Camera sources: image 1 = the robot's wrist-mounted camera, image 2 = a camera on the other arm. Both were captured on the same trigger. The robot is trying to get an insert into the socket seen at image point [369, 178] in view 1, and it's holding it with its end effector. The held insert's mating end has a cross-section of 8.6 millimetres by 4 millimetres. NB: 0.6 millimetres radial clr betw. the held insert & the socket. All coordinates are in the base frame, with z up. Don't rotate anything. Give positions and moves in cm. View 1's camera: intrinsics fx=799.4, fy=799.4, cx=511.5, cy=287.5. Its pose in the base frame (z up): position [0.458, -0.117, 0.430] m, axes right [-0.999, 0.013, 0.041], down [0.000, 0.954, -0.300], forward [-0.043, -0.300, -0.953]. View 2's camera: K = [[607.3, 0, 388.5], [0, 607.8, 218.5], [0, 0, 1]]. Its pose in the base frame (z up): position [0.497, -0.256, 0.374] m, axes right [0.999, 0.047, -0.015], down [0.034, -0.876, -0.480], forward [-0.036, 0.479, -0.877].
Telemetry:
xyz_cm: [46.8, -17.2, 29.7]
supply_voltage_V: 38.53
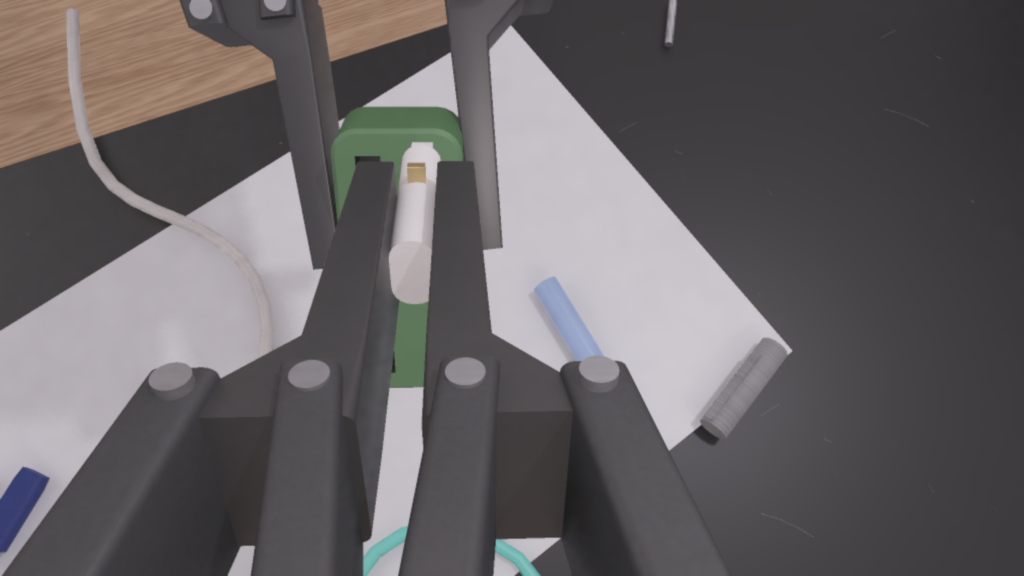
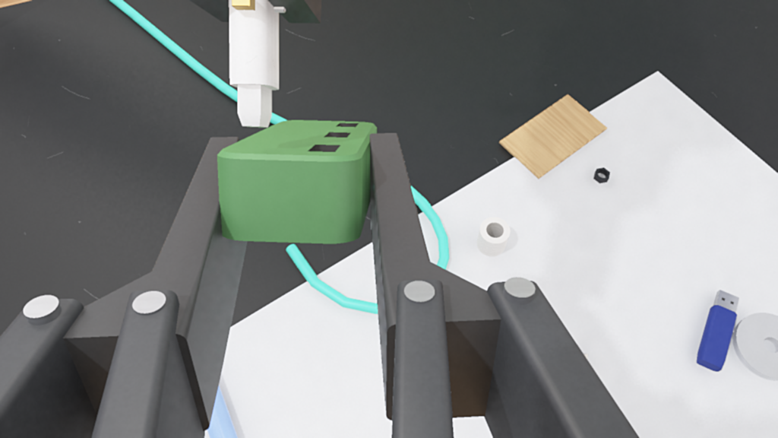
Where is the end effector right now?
[46.8, -17.2, 29.7]
